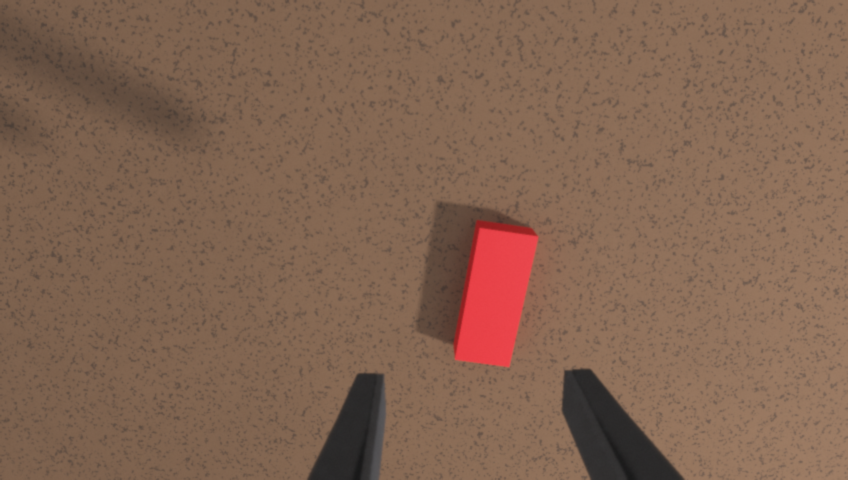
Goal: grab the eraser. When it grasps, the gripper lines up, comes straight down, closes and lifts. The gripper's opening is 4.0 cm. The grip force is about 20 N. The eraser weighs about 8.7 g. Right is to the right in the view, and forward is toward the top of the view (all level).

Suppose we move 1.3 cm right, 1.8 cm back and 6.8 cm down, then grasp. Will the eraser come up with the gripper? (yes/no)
yes

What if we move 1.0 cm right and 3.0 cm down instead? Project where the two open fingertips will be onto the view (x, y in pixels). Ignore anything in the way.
(427, 333) and (570, 330)

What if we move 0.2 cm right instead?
(394, 393) and (571, 390)

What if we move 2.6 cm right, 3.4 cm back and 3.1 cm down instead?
(480, 432) and (613, 429)
